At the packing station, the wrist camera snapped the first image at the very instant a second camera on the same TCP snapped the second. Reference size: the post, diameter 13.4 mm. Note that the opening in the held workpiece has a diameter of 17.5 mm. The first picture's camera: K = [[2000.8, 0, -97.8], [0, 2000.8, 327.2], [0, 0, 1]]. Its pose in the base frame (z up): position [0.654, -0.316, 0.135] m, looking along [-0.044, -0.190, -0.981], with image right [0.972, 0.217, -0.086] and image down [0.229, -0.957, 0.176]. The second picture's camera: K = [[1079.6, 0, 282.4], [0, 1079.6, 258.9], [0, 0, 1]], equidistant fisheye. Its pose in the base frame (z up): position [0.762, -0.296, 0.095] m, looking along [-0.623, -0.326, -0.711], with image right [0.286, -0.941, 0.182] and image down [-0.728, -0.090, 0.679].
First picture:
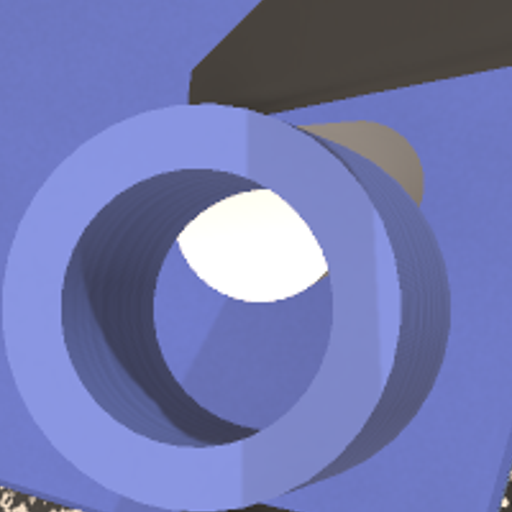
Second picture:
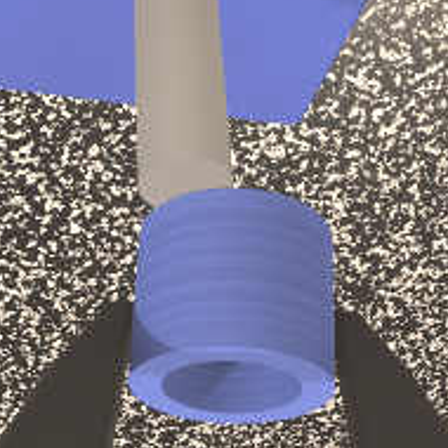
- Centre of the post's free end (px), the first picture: (258, 216)
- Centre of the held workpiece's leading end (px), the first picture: (270, 309)
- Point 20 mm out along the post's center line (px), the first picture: (207, 232)
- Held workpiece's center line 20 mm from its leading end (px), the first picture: (198, 308)
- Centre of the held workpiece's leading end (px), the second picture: (236, 238)
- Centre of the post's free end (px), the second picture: (185, 185)
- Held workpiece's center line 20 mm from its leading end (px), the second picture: (231, 378)
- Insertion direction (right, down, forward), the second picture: [-0.10, -0.85, 0.52]
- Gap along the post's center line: 11 mm
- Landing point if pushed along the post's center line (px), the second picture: (230, 172)
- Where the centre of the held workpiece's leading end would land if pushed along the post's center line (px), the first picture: (294, 295)
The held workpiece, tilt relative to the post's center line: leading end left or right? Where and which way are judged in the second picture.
Right
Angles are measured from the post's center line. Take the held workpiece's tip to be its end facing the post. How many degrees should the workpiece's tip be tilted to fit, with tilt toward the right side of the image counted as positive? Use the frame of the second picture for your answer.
-6.1°
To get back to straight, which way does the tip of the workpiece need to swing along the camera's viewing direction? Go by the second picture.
Away from the camera
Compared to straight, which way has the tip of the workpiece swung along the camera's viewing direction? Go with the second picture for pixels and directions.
Toward the camera
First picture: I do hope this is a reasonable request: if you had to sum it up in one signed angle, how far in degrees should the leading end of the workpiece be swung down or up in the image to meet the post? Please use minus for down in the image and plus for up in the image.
+5.8°
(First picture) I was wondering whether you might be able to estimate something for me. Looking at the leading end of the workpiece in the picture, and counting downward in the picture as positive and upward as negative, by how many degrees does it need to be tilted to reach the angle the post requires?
-5.8°
